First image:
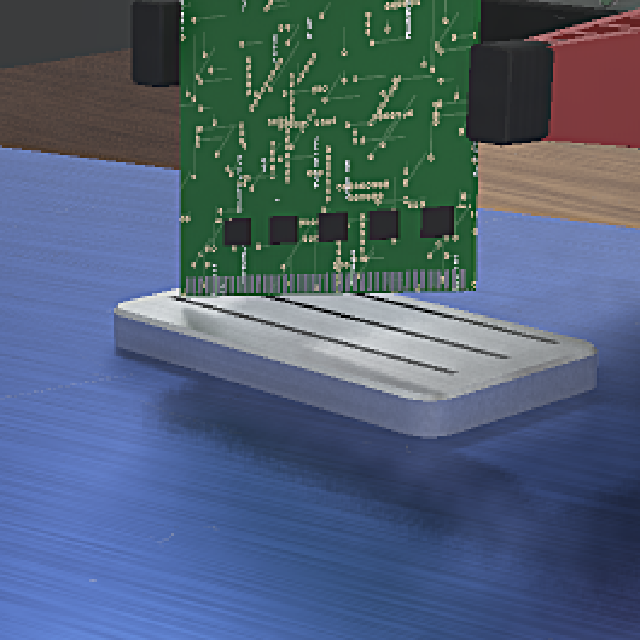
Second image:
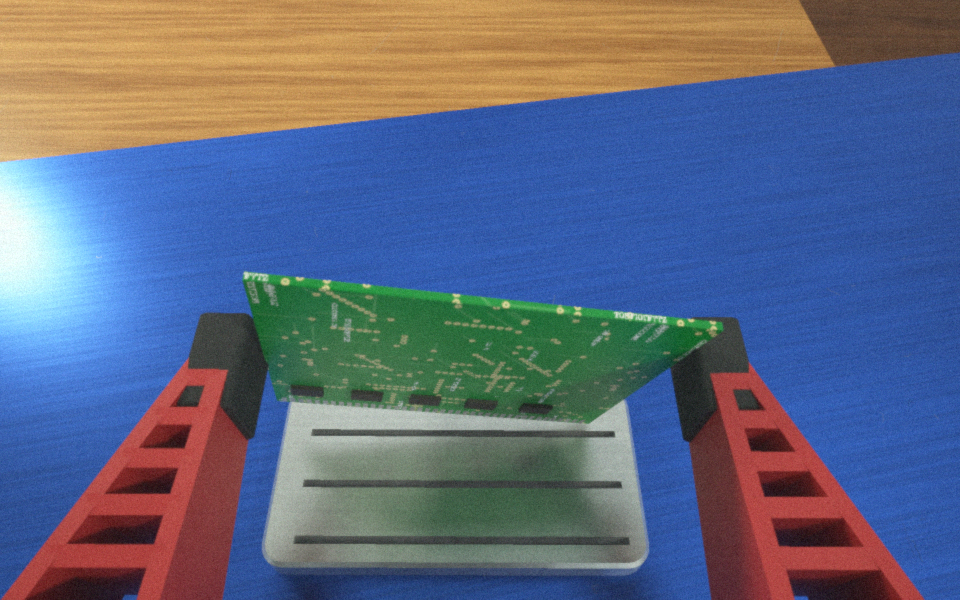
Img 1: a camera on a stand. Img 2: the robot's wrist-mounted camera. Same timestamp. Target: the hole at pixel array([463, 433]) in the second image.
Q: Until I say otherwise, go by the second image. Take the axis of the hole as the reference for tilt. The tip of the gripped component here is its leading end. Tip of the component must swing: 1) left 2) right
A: 2
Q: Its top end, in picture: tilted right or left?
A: right
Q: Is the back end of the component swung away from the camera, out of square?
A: No
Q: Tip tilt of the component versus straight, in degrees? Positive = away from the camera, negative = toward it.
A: +12°
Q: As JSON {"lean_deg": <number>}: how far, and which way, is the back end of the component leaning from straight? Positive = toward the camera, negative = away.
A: {"lean_deg": 12}
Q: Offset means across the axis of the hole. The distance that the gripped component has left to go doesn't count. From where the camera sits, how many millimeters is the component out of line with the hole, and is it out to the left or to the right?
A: 6.3 mm, to the left
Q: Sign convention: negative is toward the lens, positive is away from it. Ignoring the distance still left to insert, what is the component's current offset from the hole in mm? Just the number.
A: 2.6
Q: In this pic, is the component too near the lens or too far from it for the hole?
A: Too far
